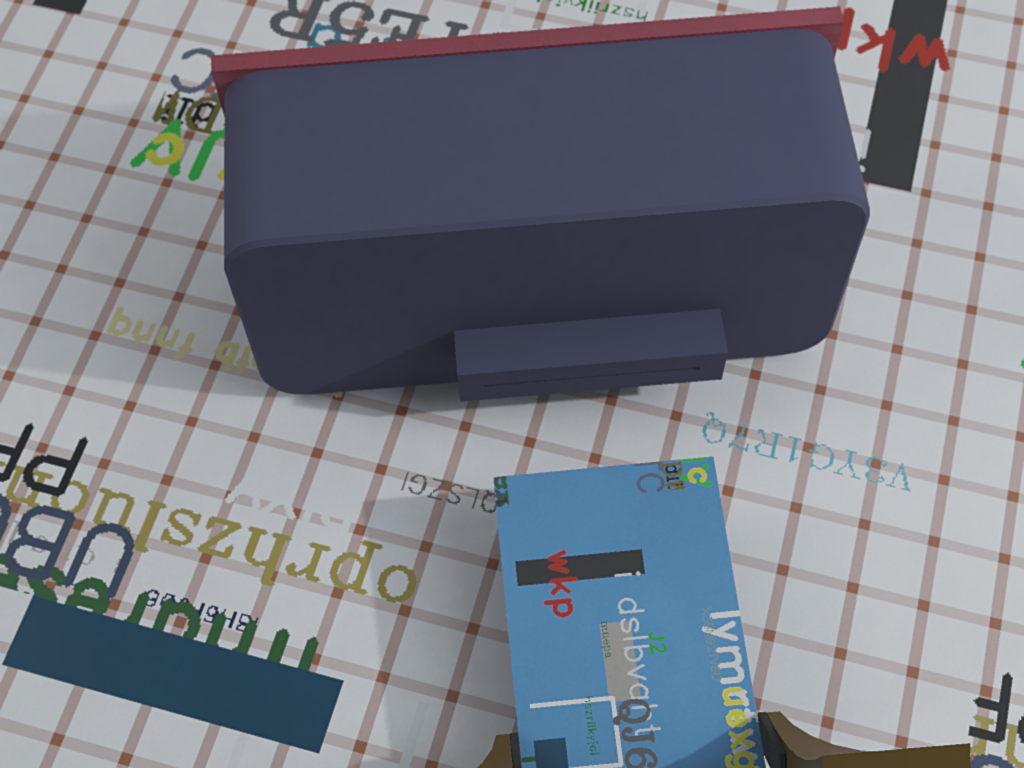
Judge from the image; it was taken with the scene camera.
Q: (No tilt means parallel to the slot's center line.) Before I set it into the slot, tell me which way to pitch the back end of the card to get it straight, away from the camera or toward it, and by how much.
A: Toward the camera by 2°
